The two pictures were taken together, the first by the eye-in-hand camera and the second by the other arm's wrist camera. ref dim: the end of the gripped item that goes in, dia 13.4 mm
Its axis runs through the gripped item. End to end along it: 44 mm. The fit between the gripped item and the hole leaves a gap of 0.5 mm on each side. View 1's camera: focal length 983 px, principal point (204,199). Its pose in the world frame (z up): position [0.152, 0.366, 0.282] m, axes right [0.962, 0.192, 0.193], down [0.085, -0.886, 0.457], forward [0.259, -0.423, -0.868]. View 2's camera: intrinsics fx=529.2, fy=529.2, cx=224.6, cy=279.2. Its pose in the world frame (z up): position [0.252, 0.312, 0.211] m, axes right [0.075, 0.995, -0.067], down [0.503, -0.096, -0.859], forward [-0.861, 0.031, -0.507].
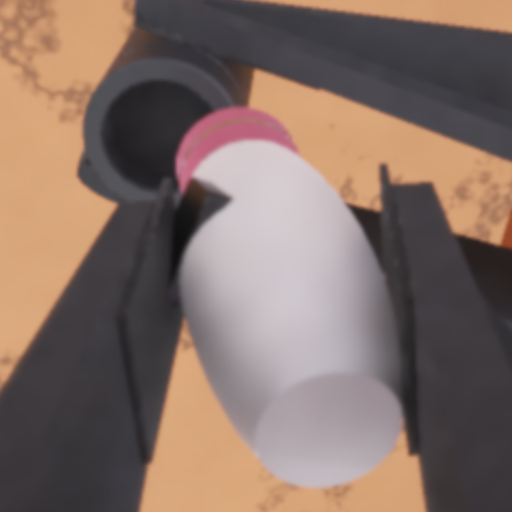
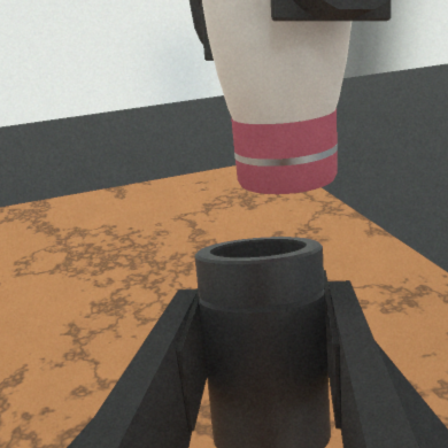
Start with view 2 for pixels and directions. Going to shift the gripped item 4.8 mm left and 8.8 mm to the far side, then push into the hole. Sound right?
No. Tilt the gripped item's back end 13.5 degrees to the far side, pivoting on its leading end. Then make that move, and push it straight in.
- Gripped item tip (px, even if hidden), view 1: (235,160)
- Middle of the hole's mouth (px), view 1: (161,137)
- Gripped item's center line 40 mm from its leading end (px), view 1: (315,392)
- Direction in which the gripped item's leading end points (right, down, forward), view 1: [-0.13, -0.48, 0.87]
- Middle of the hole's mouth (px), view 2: (257,247)
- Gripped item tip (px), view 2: (286,179)
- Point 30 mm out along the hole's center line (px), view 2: (242,42)
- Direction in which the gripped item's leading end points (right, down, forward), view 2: [0.10, 0.89, 0.45]
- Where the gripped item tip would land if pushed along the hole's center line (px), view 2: (291,256)
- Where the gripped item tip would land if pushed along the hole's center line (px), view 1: (241,126)
